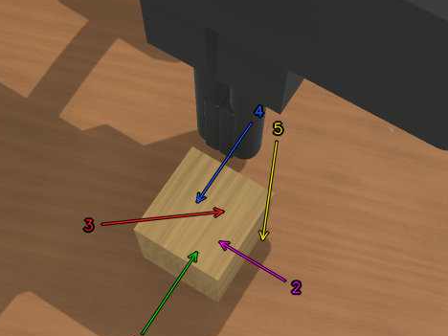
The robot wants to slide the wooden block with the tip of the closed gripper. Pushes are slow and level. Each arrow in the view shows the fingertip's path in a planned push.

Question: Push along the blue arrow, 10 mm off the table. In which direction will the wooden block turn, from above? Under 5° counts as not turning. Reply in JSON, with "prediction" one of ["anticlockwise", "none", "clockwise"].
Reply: {"prediction": "anticlockwise"}
